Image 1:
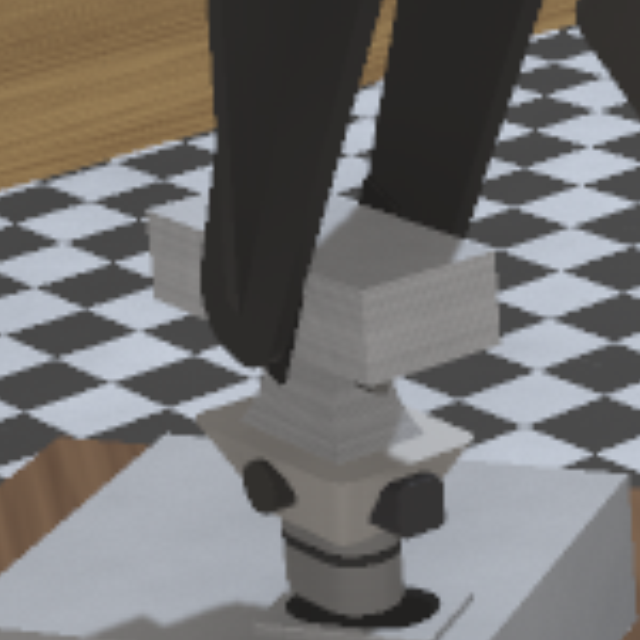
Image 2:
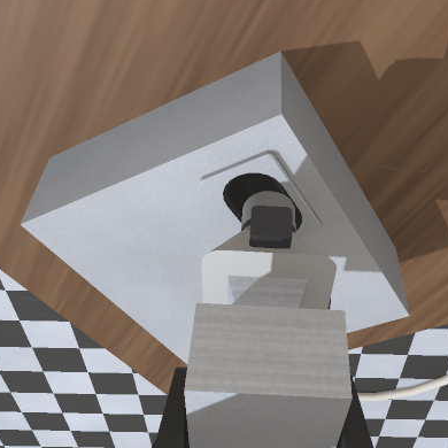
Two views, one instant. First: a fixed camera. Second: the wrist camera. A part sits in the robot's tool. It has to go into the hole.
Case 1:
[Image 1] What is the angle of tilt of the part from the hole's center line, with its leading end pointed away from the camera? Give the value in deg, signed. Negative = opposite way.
-1
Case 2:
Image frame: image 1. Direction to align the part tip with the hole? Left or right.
Right
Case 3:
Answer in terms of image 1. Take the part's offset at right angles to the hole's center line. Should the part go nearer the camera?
Yes
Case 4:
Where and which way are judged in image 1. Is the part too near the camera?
No
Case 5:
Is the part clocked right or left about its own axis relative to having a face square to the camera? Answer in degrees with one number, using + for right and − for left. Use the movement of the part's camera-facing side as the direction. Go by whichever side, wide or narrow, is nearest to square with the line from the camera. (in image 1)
33
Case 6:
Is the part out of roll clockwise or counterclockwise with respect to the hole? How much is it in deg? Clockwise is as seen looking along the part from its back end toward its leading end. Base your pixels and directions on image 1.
Clockwise, 31°
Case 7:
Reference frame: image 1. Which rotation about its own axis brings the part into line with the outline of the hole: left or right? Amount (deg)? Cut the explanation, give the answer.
Right, 31°
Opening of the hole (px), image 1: (363, 605)
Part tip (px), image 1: (345, 590)
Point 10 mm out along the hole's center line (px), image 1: (357, 539)
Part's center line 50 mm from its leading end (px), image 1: (317, 251)
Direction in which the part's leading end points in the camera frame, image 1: [0.05, 0.96, 0.29]
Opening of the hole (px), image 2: (263, 207)
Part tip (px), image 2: (268, 221)
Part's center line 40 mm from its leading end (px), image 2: (262, 391)
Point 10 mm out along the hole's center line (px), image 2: (262, 241)
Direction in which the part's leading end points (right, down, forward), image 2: [0.02, -0.68, 0.73]
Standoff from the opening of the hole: 2 mm
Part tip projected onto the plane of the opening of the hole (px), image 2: (268, 215)
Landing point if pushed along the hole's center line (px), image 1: (346, 602)
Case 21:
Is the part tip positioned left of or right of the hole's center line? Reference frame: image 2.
Right
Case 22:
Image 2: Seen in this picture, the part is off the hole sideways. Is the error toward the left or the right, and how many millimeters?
Toward the right, 1 mm
